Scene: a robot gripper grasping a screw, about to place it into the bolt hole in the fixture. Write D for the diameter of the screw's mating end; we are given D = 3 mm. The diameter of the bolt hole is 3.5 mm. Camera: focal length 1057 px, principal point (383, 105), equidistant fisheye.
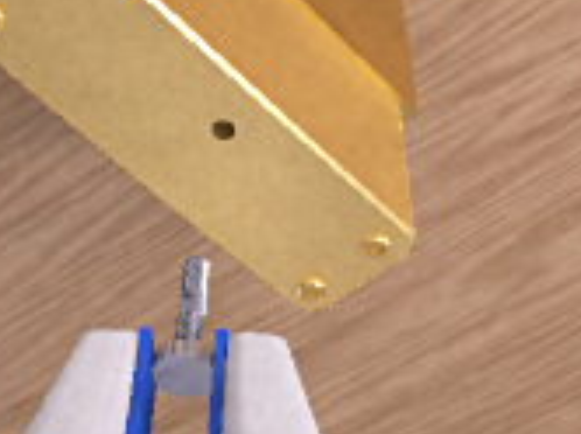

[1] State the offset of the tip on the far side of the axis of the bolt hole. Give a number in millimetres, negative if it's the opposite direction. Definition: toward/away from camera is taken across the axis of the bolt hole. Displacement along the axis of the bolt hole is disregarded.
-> -1.4
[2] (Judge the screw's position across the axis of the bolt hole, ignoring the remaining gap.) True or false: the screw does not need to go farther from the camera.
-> False
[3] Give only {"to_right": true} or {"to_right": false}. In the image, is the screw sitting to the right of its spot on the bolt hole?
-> {"to_right": false}
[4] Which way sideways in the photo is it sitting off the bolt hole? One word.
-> left
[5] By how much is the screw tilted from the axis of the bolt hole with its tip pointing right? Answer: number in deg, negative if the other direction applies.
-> 0
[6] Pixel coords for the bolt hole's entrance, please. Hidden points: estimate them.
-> (223, 130)
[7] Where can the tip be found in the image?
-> (196, 264)
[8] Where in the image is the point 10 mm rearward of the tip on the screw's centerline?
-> (190, 324)
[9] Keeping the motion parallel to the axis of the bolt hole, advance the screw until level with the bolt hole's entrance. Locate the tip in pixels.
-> (215, 120)
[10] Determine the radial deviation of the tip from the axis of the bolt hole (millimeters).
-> 1.9
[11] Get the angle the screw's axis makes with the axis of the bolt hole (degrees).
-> 0
